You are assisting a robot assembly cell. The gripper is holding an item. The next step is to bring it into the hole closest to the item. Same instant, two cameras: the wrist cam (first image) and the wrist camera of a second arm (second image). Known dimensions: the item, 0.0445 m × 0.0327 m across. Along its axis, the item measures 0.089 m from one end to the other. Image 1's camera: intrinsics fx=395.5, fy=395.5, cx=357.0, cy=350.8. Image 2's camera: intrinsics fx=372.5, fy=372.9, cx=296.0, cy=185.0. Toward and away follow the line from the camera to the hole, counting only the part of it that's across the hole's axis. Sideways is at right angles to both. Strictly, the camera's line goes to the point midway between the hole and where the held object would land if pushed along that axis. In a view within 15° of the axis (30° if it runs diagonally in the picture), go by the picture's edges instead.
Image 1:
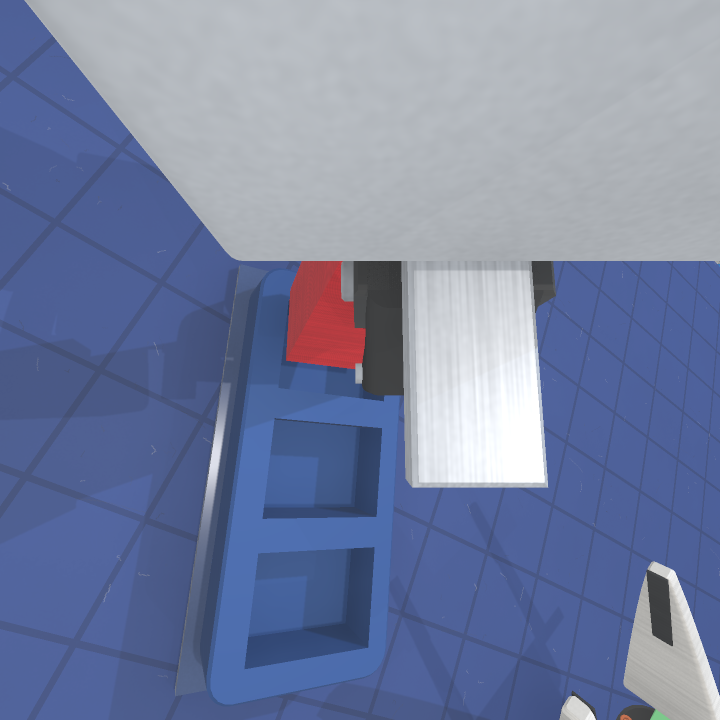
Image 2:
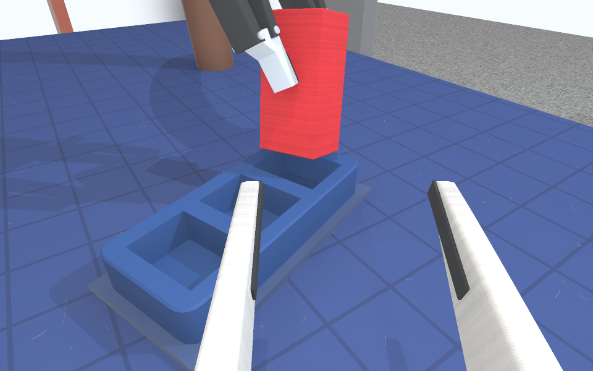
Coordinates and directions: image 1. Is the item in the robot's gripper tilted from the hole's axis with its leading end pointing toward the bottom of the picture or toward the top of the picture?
down
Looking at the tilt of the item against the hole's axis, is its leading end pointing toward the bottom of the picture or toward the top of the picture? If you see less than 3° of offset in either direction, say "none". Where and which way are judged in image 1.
down
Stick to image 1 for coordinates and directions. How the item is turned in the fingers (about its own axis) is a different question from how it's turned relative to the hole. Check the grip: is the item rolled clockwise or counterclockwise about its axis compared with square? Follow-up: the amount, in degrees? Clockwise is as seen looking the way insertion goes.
clockwise, 4.6°
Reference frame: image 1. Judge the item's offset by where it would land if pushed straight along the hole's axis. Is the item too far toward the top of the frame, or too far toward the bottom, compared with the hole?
Too far toward the top
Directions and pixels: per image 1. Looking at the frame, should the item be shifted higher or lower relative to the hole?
Lower
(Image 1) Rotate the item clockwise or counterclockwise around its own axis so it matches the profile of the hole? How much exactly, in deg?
clockwise, 0.1°
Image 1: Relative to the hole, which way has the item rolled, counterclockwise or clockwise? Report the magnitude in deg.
counterclockwise, 0.1°
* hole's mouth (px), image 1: (338, 352)
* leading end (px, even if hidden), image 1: (340, 332)
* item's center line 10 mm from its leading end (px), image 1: (348, 321)
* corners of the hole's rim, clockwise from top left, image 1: (288, 299), (388, 322), (383, 401), (278, 387)
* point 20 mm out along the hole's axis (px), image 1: (358, 344)
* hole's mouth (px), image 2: (297, 165)
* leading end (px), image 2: (299, 149)
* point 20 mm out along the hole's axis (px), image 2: (297, 139)
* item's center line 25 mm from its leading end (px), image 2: (300, 114)
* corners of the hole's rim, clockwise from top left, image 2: (252, 166), (285, 145), (341, 164), (312, 189)
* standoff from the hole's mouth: 8.4 mm
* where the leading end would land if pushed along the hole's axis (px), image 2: (299, 160)
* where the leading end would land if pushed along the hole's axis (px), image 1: (332, 336)
